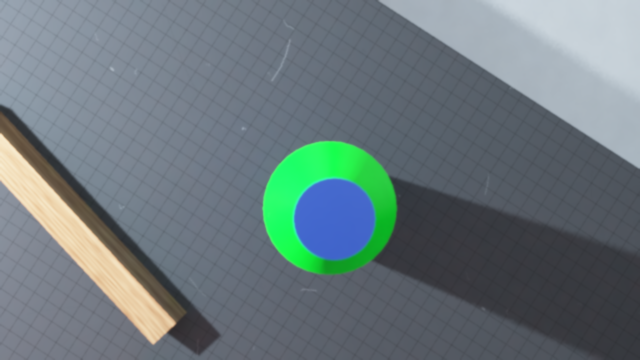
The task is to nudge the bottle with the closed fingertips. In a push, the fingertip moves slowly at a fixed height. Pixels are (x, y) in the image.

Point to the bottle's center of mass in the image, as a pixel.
(327, 202)
